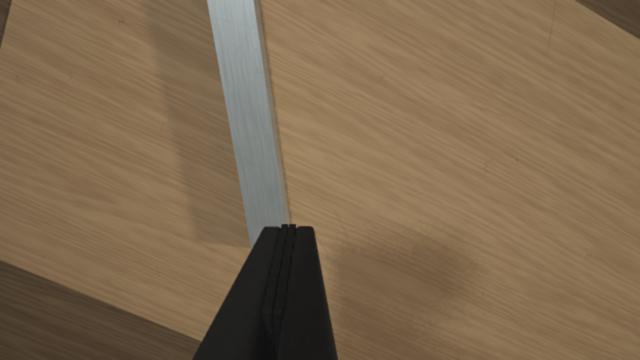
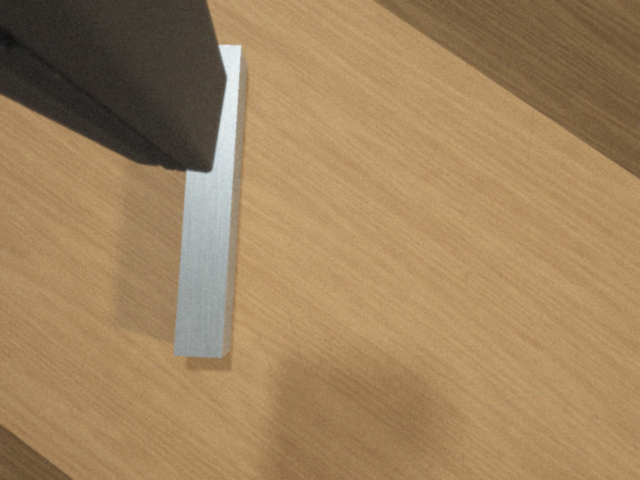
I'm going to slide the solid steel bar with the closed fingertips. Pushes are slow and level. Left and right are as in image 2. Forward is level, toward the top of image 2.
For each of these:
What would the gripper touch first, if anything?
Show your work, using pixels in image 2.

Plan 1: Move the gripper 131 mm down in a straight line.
Path of the gripper's tip: (184, 121) to (273, 219)
Height above the table: 123 mm to -8 mm
After 123 mm, a finger hits the table at (277, 200).
Answer: The table
